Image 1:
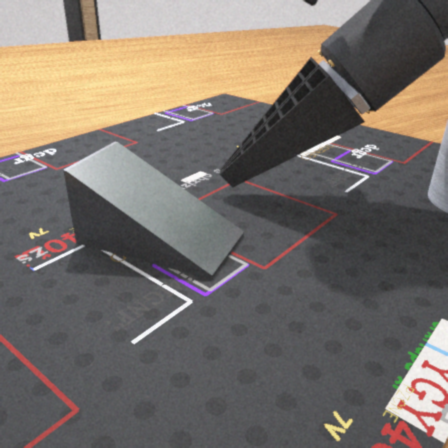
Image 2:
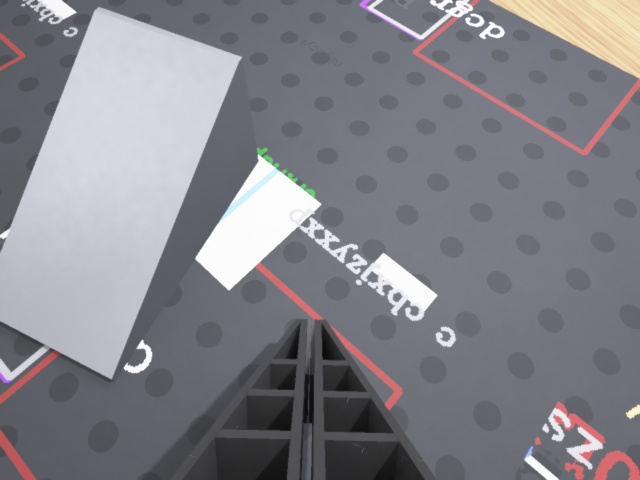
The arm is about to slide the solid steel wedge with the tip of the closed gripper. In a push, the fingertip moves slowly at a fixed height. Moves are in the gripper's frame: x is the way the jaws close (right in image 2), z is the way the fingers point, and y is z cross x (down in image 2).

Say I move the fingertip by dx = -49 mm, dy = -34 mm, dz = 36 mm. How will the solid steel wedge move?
It slides along with almost no turn.
